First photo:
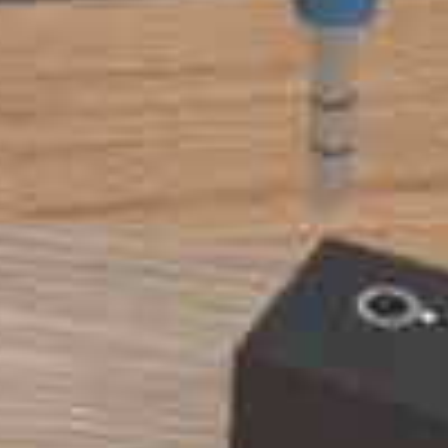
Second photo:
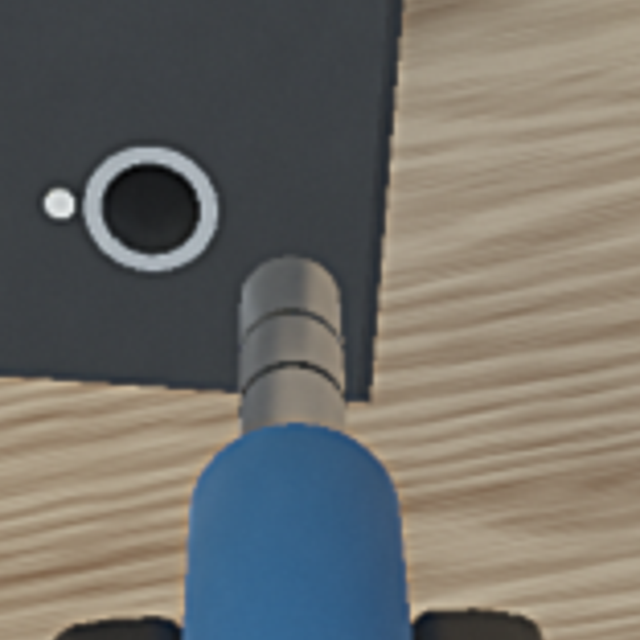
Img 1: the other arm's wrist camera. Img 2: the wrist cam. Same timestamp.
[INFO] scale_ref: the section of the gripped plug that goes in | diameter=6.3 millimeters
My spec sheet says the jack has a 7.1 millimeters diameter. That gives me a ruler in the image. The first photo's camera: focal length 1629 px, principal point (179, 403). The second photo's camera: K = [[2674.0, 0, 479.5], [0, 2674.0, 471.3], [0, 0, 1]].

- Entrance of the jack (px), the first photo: (388, 305)
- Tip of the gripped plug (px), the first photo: (329, 199)
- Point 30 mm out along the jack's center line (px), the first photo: (408, 132)
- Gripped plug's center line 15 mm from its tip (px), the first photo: (332, 108)
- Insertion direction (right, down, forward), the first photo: [-0.01, 0.77, 0.63]
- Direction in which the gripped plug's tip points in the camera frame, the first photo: [0.03, 0.78, 0.62]
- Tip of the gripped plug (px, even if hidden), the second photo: (290, 296)
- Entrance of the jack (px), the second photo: (150, 209)
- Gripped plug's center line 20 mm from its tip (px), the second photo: (293, 435)
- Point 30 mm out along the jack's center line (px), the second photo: (110, 396)
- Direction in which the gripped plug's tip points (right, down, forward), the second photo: [-0.07, -0.47, 0.88]
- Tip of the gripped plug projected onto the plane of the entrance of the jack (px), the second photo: (298, 199)
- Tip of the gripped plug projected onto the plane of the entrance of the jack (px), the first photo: (321, 292)

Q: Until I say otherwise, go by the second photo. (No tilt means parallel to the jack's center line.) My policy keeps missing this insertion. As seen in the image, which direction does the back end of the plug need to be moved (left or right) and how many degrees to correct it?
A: Left, 3 degrees

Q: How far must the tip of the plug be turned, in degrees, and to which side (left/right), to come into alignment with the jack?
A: 3 degrees, right

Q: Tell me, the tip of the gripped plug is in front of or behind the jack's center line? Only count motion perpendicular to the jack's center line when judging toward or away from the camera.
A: In front

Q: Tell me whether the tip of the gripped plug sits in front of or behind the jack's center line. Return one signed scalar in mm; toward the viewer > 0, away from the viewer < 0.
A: 2.5

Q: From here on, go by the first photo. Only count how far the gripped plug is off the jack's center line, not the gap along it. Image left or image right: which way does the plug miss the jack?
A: Image left
